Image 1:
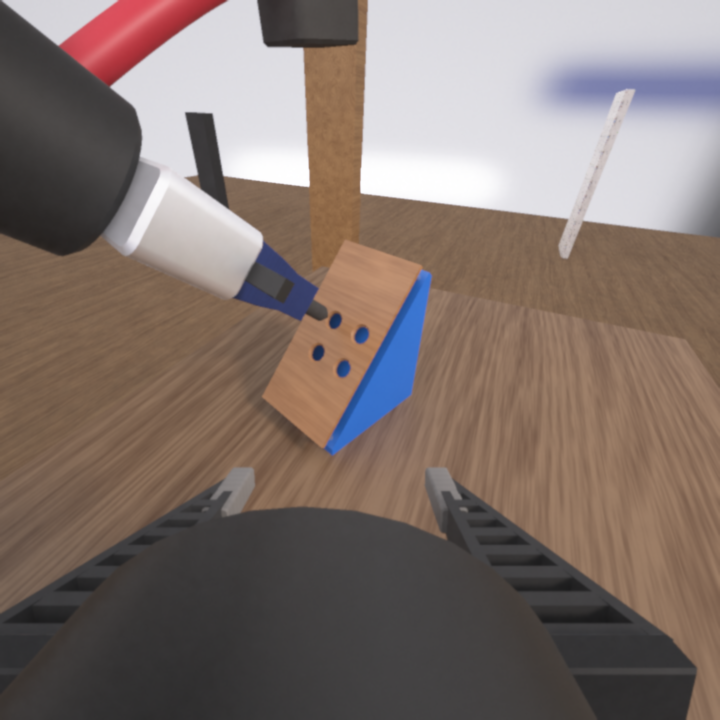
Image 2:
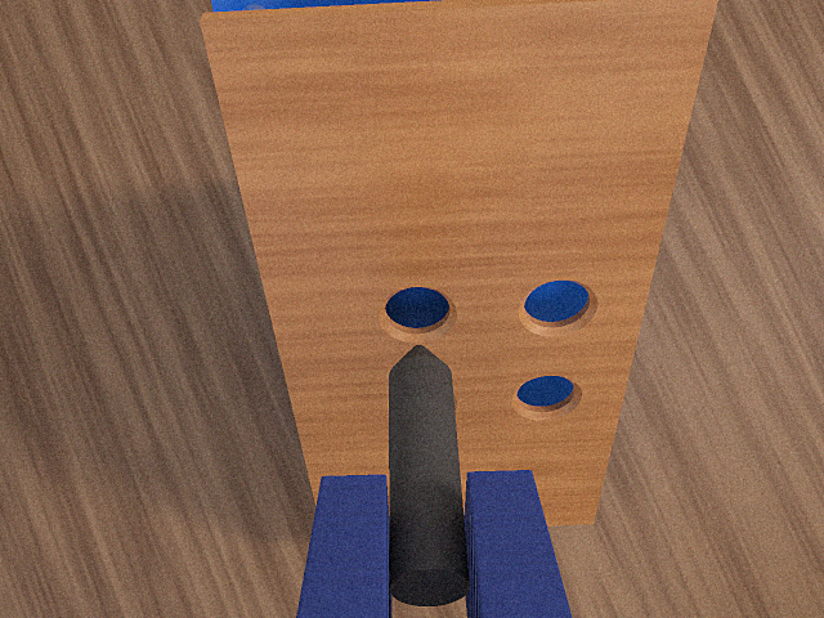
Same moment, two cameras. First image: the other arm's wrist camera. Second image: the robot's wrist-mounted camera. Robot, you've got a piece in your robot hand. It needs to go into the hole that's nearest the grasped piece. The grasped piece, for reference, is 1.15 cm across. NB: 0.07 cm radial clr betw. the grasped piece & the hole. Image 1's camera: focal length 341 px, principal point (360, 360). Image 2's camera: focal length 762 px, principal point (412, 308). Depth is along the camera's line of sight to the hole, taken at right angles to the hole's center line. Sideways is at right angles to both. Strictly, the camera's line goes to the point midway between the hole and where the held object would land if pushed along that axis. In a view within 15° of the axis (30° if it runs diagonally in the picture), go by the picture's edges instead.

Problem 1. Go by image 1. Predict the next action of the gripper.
It's lined up and straight, so guide it straight in.
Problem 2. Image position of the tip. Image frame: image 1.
(326, 316)
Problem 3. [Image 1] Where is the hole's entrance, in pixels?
(333, 320)
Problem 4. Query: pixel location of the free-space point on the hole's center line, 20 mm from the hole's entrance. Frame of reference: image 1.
(317, 311)
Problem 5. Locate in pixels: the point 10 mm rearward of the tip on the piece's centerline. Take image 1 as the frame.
(318, 311)
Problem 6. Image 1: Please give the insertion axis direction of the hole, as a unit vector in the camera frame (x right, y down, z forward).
[0.50, 0.22, 0.84]
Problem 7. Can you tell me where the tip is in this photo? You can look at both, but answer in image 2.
(419, 349)
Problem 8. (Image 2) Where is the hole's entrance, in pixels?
(417, 315)
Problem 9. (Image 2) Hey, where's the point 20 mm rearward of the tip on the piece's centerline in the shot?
(422, 436)
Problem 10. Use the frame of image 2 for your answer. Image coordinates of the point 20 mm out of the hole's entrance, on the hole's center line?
(421, 394)
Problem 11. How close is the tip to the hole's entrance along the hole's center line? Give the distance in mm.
9.1 mm
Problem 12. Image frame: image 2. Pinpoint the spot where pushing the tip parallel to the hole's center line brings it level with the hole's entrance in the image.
(417, 315)
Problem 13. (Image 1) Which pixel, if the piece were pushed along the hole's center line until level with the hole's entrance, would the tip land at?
(333, 320)
